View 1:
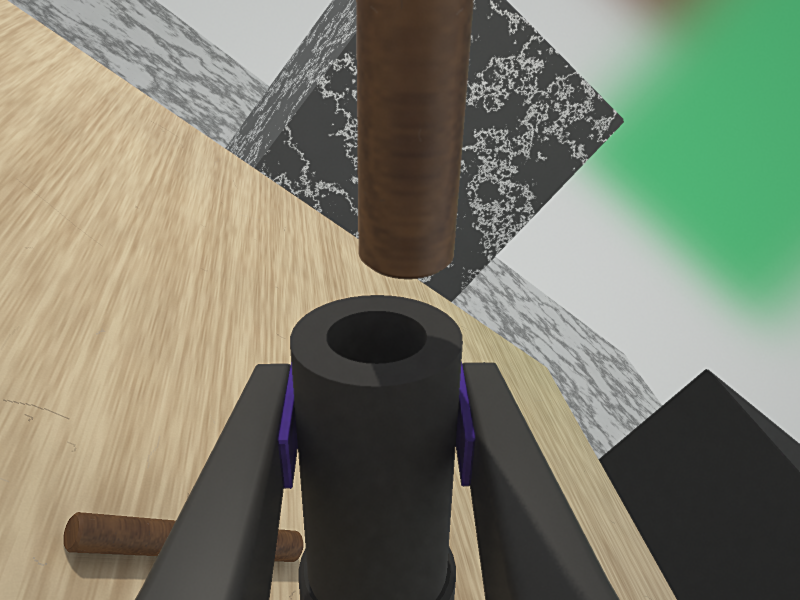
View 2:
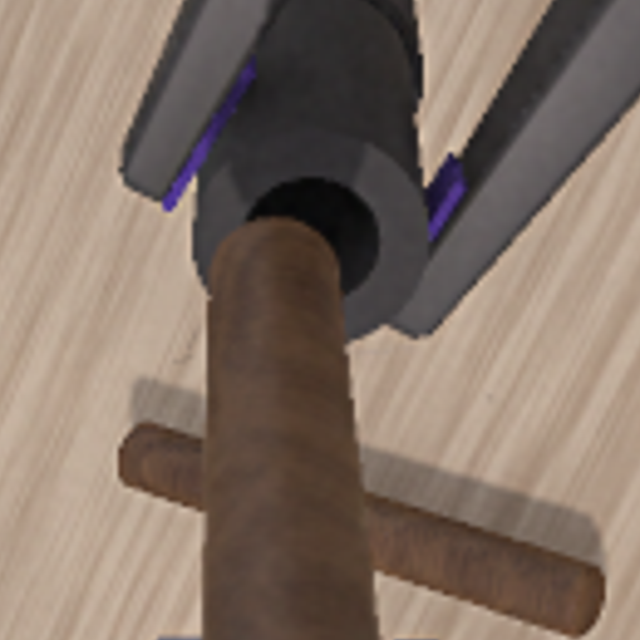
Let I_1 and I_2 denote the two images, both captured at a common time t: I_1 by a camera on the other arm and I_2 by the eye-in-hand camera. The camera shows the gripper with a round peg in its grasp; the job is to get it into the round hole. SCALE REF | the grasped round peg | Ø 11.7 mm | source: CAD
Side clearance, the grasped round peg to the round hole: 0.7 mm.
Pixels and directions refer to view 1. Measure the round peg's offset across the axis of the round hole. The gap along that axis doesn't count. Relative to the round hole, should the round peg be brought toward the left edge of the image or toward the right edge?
It should be brought toward the left edge.
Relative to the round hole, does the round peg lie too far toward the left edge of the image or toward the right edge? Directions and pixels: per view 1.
It lies too far toward the right edge.
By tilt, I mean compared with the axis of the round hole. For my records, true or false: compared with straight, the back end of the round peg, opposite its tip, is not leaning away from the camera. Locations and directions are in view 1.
True
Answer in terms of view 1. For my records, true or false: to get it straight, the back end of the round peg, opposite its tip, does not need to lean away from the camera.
False
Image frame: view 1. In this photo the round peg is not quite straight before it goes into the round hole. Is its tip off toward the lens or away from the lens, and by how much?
Away from the lens, 4°
